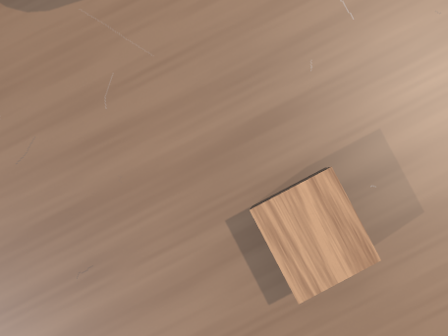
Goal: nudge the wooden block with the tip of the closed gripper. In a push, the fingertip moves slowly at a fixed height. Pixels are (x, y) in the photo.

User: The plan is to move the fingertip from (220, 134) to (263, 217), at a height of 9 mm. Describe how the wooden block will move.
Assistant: It slides, and turns counterclockwise by about 40° (seen from above).
